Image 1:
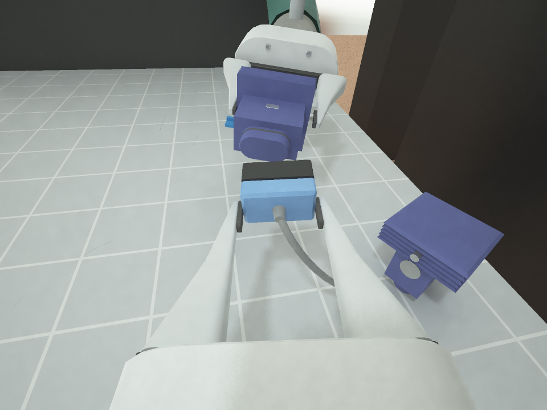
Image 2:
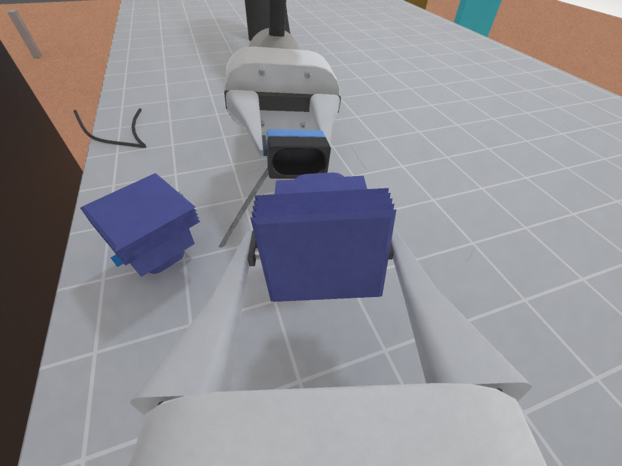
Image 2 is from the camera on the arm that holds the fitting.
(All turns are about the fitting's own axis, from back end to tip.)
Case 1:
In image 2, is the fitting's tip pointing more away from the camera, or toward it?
away
